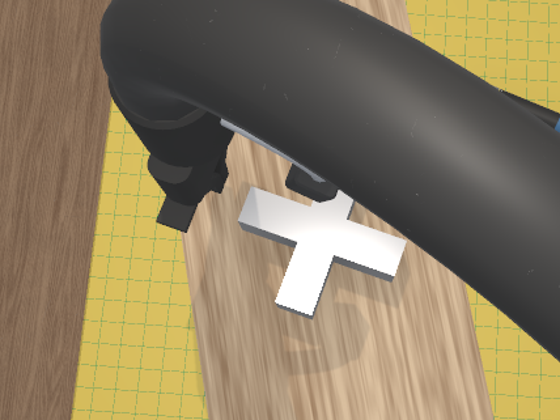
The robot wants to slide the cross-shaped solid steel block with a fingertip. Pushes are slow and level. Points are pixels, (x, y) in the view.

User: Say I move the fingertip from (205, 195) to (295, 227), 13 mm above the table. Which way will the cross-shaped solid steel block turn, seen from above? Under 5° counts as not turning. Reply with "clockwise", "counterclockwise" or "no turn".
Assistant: no turn
